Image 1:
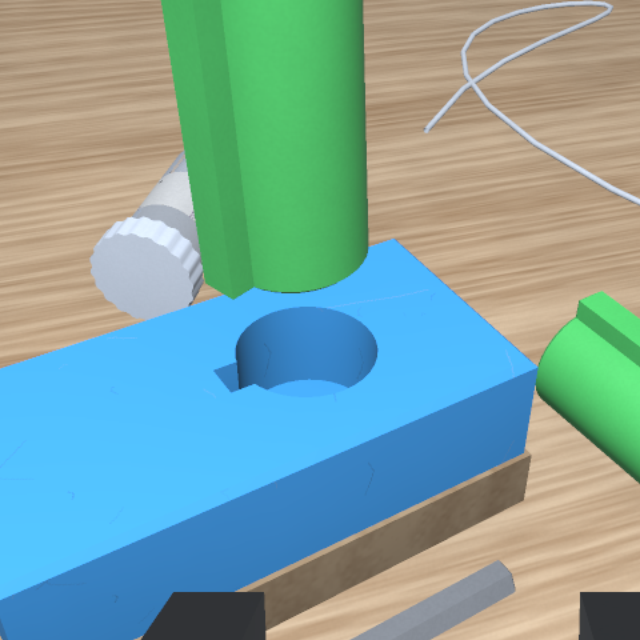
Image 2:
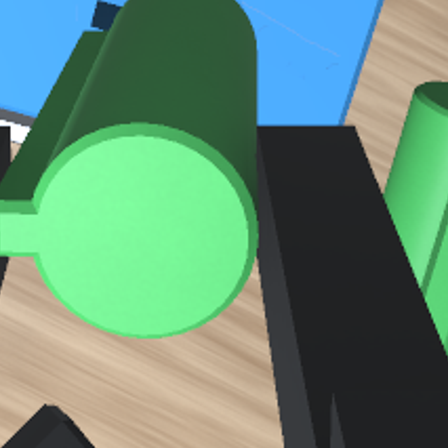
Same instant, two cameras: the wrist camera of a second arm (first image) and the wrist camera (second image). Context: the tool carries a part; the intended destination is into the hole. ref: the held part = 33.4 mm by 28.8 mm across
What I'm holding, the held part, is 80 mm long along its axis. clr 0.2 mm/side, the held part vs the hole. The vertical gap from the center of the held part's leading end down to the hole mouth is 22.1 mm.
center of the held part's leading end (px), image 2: (182,49)
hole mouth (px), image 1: (307,349)
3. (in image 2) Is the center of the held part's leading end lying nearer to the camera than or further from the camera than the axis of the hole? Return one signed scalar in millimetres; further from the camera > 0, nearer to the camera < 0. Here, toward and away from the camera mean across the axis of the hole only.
-4
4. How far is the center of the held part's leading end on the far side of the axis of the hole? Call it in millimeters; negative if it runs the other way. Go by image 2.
-4
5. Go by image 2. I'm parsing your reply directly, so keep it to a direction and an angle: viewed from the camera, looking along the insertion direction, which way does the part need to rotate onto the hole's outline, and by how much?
clockwise 15°
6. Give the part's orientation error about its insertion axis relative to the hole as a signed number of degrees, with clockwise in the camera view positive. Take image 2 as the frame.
-15°
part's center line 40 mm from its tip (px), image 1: (278,54)
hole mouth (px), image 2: (181,33)
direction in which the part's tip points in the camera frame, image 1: [-0.04, 0.72, 0.69]
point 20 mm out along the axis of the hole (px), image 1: (304,269)
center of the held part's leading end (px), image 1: (294,251)
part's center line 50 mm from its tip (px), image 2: (161,145)
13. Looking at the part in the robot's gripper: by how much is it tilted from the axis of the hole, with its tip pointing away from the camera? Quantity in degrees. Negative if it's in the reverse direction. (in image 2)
1
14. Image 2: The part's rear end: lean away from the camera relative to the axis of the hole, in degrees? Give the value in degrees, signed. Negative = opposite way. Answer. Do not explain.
-1
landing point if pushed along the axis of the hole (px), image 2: (185,17)
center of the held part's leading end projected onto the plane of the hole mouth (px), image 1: (297,340)
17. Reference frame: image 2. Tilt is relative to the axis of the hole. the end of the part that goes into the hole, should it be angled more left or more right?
left
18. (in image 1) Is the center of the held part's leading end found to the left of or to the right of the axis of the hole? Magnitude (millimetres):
left, 2 mm
